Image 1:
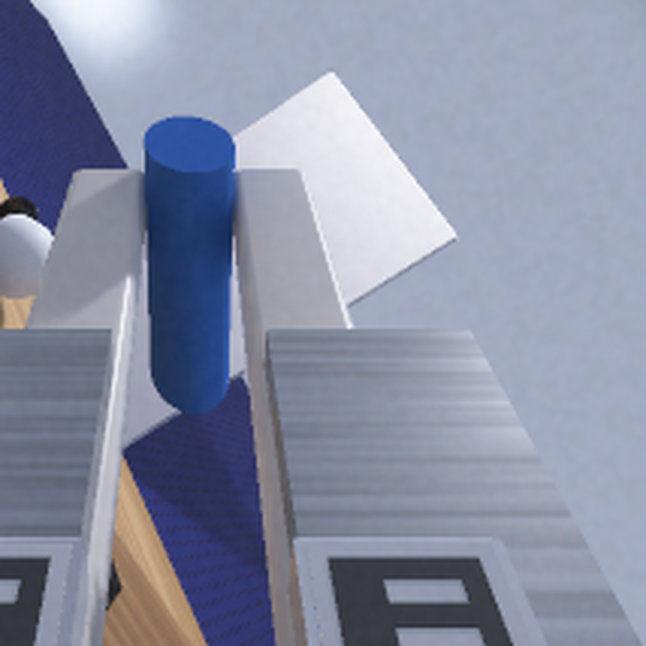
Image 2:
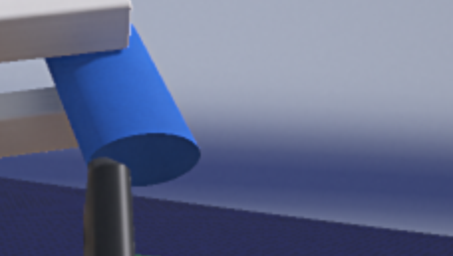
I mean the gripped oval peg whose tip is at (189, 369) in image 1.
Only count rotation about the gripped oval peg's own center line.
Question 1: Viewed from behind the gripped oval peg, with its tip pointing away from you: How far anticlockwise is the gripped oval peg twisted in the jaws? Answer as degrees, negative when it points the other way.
7
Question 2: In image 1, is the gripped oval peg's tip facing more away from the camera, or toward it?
away
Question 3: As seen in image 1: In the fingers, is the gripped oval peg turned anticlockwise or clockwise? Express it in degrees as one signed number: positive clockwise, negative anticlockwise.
-7
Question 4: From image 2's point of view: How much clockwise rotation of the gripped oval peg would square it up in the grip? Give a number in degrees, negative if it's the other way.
-7
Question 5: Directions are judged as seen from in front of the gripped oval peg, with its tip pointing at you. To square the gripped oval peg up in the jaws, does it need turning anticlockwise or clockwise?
anticlockwise
